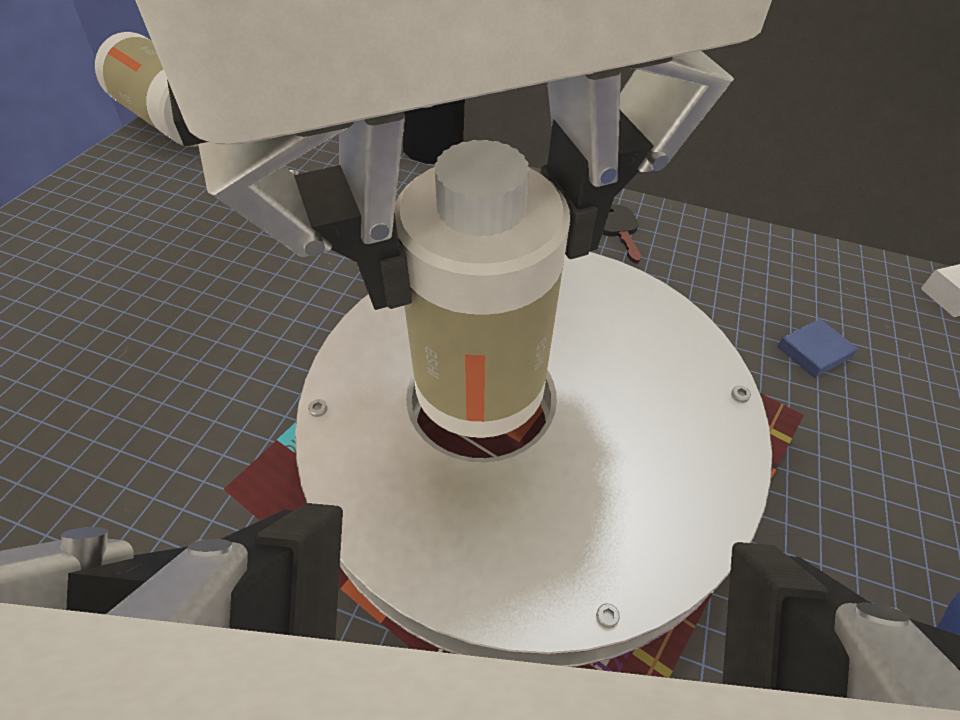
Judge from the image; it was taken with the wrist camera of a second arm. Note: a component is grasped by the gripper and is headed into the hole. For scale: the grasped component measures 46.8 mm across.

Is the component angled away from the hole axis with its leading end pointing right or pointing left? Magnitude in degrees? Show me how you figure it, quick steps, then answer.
Leading end at (479, 384)
50 mm back along its center line: (480, 289)
If it were straight, that would be at (479, 289)
The difference has a component of 0.9 px right
At about 3.32 px/mm, that's 0.9 / 3.32 = 0.3 mm
Its tail end leans asin(0.3 / 50) = 0° that way
=> 0°

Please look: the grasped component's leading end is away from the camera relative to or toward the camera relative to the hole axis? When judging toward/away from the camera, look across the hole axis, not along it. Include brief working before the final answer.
Leading end at (479, 384), hole at (481, 395)
Gap along the axis ≈ 4.1 mm
Pushed straight in, it lands at (479, 390)
Its miss has a component of 4.2 px away from the camera
Scale that way ≈ 2.24 px/mm
Offset = 4.2 / 2.24 = 1.9 mm
=> away

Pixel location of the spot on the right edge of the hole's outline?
(551, 395)

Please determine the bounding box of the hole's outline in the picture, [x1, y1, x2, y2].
[411, 340, 551, 457]

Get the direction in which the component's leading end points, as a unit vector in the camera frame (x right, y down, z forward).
[0.00, 0.61, 0.80]

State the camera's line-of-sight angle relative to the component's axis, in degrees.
35°

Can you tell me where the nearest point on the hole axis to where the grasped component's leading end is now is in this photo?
(481, 388)
